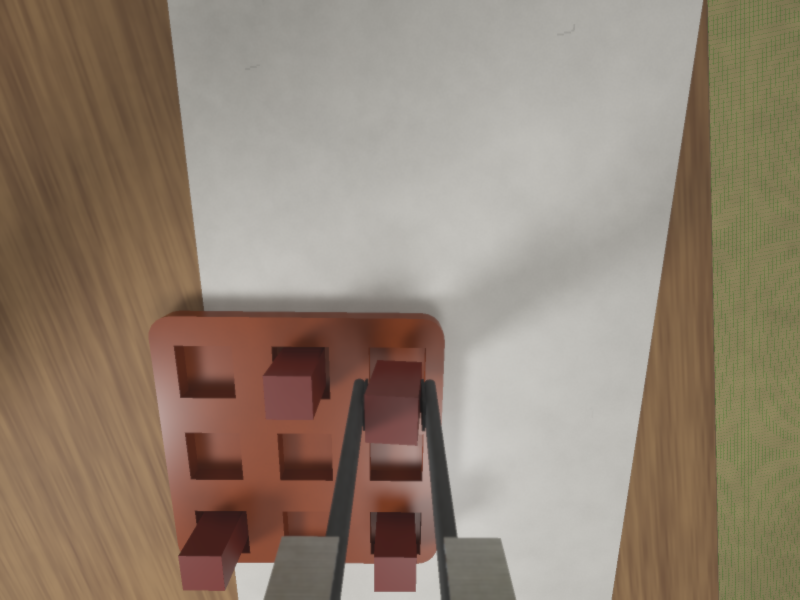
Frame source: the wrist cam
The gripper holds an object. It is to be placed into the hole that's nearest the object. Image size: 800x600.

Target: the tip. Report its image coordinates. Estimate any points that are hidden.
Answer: (399, 381)
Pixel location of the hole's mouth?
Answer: (397, 374)
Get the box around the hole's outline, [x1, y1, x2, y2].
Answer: [368, 347, 426, 400]
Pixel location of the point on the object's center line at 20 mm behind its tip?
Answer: (395, 401)
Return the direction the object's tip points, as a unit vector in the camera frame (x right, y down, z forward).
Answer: [0.09, -0.25, 0.96]
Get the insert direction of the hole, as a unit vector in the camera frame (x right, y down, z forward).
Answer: [0.00, -0.25, 0.97]
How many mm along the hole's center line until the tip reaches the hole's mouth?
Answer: 11 mm
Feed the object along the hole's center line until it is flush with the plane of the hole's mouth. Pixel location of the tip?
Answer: (399, 372)
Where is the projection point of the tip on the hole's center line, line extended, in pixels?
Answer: (397, 383)
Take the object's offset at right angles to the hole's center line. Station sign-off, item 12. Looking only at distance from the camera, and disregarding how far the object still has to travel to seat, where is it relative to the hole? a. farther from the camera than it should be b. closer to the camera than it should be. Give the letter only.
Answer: b
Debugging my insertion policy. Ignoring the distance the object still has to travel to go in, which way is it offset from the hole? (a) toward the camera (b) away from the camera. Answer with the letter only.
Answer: a
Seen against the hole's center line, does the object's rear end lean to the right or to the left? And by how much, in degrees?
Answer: left, 5 degrees
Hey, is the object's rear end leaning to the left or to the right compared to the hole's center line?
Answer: left
